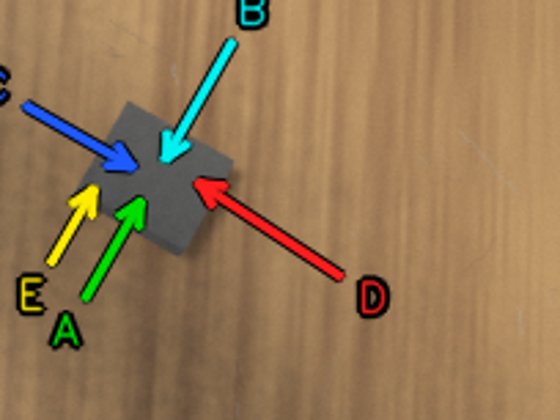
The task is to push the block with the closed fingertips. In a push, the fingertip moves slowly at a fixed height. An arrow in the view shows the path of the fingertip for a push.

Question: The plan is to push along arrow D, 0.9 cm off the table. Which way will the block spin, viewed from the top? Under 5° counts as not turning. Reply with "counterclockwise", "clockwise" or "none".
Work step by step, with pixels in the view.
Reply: The push goes from [339, 276] to [199, 183].
In the view, it goes mostly left.
The center of mass is at [153, 179].
The push's line passes above the center of mass.
Pushing left, above the center of mass, turns it counterclockwise.
Answer: counterclockwise
